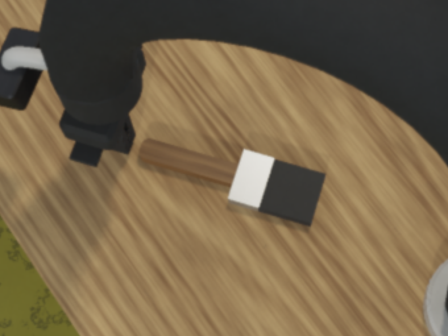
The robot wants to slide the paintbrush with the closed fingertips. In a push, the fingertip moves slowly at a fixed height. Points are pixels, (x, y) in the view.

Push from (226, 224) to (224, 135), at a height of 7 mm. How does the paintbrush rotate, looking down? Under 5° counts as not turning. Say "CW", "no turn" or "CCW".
CW

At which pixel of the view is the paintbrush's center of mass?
(243, 178)

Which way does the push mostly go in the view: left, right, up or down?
up
